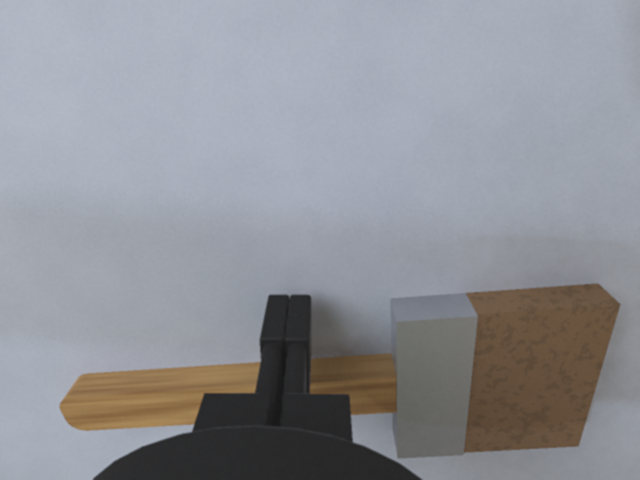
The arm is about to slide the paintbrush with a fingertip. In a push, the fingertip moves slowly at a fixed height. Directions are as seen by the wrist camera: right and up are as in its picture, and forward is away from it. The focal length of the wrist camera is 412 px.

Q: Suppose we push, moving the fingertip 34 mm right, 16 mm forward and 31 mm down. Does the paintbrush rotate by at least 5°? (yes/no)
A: yes

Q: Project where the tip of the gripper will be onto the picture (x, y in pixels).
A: (383, 397)

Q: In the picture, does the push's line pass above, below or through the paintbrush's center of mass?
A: Below it

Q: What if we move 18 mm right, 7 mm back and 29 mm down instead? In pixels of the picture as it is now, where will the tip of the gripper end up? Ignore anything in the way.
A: (343, 416)

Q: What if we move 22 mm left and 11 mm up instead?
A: (228, 293)
